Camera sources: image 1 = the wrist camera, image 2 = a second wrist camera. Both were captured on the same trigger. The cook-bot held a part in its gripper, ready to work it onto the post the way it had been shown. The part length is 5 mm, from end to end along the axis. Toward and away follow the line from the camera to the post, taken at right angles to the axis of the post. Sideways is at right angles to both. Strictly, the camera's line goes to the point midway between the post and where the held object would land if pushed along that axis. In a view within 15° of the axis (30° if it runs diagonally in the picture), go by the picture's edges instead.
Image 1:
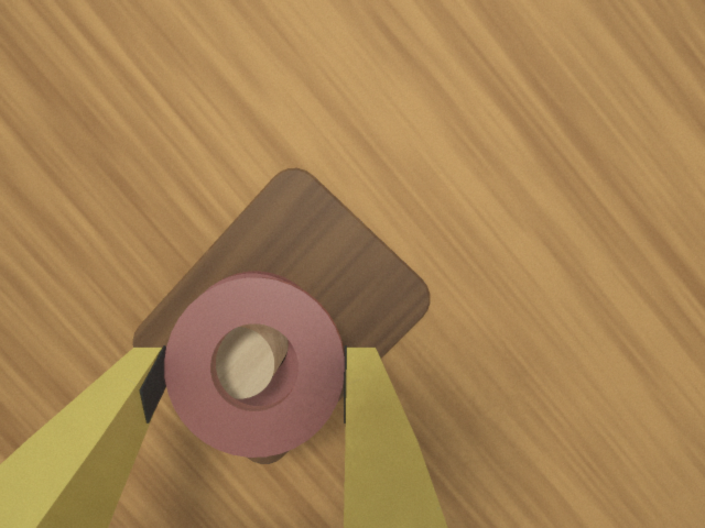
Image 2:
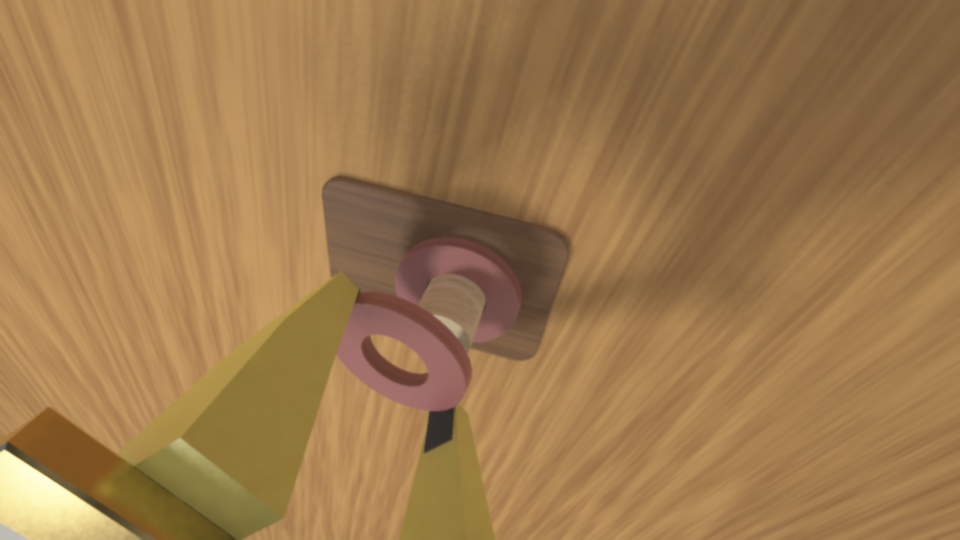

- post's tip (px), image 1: (237, 362)
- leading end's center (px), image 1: (258, 363)
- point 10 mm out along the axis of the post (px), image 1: (227, 374)
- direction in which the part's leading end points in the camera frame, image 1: [0.00, 0.00, 1.00]
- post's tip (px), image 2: (438, 338)
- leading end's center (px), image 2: (402, 348)
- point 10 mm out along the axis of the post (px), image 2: (428, 362)
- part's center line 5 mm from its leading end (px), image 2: (394, 361)
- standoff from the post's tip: 10 mm
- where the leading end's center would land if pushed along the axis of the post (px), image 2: (414, 323)
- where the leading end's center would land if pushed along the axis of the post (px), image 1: (266, 351)
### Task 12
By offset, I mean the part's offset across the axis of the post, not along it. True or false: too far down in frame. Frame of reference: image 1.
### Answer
False
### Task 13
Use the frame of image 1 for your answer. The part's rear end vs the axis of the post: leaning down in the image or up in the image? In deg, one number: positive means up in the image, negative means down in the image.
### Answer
7
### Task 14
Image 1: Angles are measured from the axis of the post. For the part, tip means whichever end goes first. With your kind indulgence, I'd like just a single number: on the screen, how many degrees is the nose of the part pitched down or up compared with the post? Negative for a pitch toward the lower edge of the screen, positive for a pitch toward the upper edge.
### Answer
-7°
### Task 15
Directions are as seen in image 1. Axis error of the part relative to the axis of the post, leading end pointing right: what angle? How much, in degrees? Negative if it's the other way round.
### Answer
-3
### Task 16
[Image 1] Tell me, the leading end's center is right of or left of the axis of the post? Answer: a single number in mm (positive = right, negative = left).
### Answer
8
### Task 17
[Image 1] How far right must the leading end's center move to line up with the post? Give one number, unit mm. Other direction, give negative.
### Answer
-8
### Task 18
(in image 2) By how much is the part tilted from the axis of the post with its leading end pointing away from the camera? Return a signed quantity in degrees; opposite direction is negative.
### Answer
-4
